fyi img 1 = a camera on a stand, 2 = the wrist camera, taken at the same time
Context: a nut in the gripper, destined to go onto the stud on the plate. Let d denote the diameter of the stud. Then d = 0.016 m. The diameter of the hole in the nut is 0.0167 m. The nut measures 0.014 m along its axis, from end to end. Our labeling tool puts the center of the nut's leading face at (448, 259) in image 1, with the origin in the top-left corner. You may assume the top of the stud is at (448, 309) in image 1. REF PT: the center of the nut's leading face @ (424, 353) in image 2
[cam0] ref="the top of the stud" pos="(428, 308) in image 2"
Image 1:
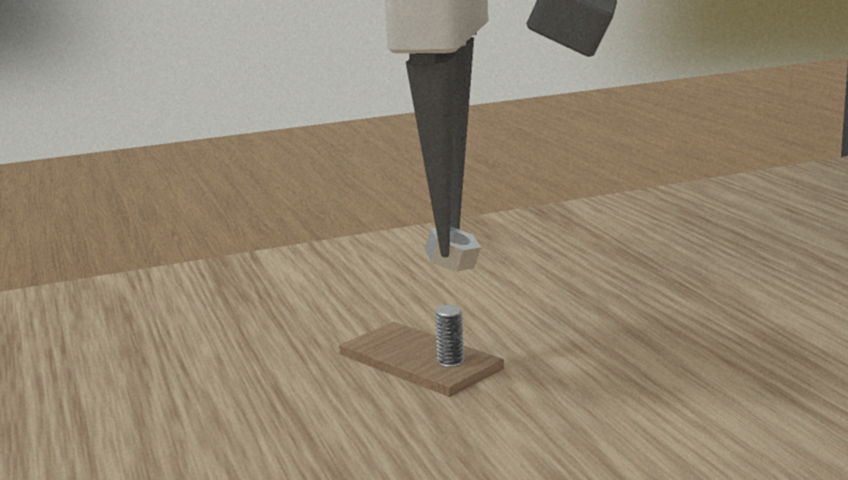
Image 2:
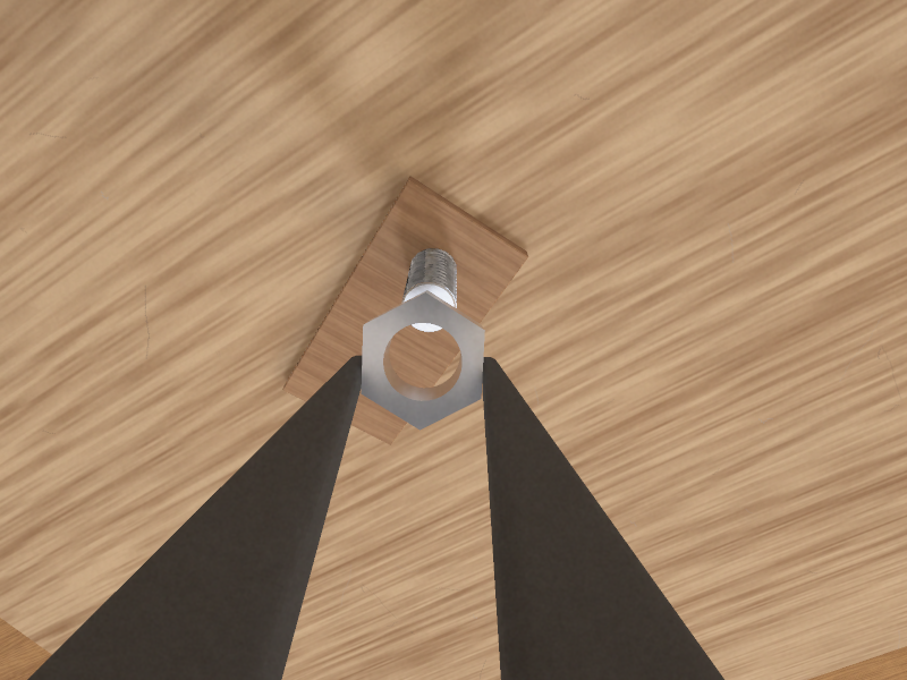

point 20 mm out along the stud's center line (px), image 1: (447, 276)
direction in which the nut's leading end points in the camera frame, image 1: [-0.27, 0.88, 0.39]
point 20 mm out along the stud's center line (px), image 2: (424, 339)
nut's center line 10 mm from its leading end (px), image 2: (423, 359)
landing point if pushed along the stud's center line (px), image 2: (430, 303)
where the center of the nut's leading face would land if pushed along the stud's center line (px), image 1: (451, 309)

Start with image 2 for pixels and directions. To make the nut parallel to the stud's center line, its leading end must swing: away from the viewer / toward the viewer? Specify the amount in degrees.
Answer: 19° toward

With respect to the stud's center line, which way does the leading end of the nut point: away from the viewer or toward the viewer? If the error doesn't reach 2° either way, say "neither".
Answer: away

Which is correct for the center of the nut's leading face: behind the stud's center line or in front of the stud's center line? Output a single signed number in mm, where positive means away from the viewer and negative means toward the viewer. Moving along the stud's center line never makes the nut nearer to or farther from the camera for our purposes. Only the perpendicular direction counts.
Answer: -2

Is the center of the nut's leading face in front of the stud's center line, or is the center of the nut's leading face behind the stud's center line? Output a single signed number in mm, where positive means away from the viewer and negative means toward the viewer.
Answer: -2
